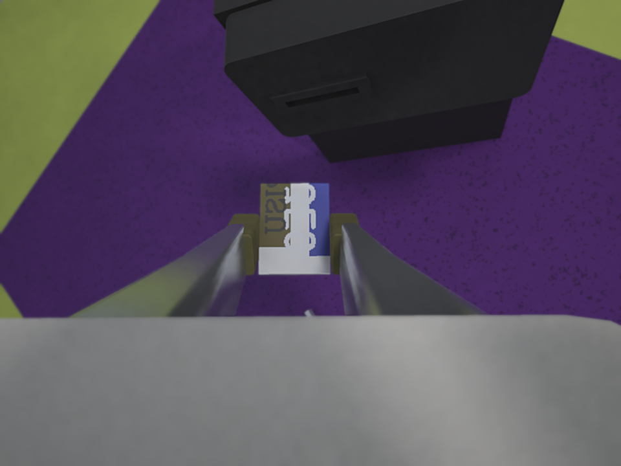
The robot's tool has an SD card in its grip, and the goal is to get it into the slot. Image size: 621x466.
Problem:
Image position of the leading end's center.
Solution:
(294, 184)
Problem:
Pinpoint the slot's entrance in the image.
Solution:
(321, 97)
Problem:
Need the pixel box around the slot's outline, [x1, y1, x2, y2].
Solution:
[284, 87, 359, 107]
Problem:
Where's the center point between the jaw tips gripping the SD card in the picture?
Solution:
(295, 231)
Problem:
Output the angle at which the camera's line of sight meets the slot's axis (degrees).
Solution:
58 degrees
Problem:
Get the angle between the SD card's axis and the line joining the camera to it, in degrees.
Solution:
70 degrees
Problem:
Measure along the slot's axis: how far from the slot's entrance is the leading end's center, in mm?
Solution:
26 mm
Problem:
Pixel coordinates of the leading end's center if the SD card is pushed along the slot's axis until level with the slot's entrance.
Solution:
(295, 118)
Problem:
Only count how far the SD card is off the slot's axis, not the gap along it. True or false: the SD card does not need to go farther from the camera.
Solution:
True
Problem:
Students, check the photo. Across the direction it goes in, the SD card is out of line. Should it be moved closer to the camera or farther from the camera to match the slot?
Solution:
Closer
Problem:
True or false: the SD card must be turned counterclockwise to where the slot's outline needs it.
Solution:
True
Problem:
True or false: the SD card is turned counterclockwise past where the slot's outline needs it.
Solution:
False
